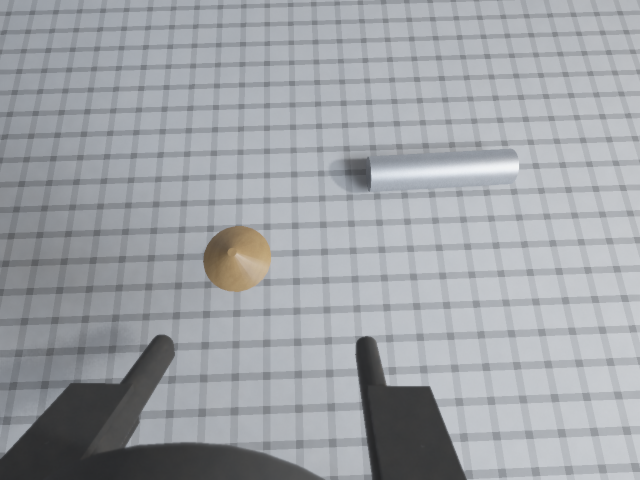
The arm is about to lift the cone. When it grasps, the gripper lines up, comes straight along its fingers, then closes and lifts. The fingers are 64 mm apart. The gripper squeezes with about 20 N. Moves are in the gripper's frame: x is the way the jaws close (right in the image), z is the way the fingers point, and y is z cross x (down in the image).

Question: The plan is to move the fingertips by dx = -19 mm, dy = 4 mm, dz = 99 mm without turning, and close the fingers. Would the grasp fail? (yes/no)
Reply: yes

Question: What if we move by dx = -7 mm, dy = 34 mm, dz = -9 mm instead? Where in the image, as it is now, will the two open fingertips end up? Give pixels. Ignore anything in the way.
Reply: [158, 443] and [335, 445]

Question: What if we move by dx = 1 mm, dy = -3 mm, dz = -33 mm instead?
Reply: [132, 407] and [367, 409]

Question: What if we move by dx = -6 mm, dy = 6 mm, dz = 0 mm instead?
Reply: [159, 360] and [337, 362]

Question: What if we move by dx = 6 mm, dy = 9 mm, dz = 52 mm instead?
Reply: [227, 302] and [358, 303]
